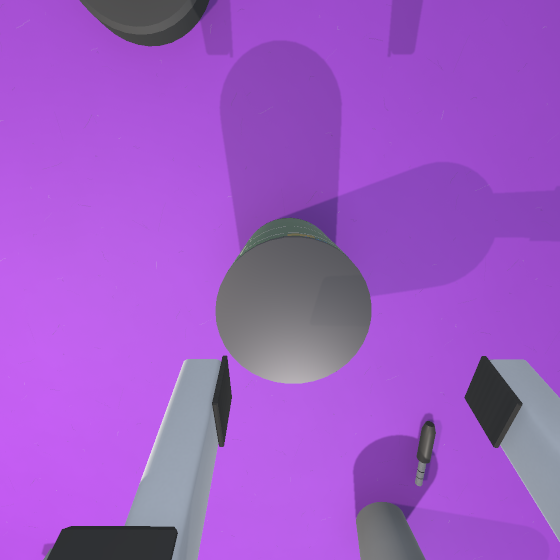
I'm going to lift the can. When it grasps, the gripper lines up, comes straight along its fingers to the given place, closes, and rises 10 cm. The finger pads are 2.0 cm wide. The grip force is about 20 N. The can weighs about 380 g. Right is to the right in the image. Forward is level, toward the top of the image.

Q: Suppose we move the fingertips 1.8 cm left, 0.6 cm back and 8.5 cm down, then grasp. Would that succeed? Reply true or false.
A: true

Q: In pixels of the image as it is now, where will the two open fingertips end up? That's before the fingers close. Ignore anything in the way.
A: [222, 308] and [361, 308]

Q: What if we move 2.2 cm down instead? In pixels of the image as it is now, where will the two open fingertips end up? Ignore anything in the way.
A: [238, 347] and [442, 347]

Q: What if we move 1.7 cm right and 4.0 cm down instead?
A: [278, 329] and [459, 329]

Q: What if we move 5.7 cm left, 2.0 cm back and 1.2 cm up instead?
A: [52, 450] and [307, 451]

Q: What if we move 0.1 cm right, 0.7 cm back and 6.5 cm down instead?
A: [250, 322] and [404, 322]

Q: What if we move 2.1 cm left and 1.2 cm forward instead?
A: [167, 344] and [415, 344]

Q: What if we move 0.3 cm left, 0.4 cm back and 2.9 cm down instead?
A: [234, 347] and [426, 347]

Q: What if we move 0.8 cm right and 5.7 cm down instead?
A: [261, 315] and [424, 315]
